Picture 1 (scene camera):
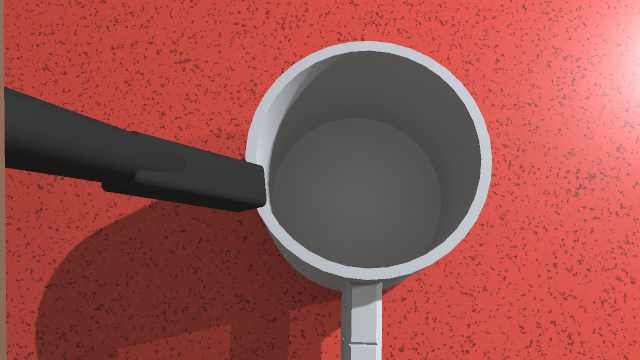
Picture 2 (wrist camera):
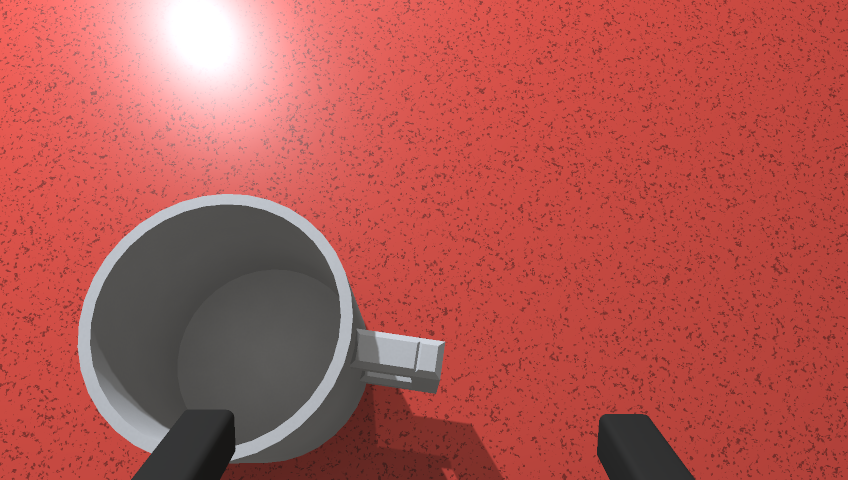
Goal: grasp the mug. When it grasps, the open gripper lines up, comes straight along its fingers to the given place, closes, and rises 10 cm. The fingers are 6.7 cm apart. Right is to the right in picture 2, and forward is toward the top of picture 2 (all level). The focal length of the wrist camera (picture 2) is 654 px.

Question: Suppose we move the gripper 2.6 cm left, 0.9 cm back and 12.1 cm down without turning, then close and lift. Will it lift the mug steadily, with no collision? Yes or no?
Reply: No

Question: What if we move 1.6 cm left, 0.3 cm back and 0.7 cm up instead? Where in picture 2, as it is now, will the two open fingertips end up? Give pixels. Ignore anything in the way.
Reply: [129, 446] and [514, 450]

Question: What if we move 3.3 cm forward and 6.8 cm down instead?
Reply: [304, 327] and [527, 329]

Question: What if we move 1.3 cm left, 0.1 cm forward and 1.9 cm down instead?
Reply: [198, 431] and [512, 434]

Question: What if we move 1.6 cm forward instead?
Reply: [243, 343] and [590, 347]
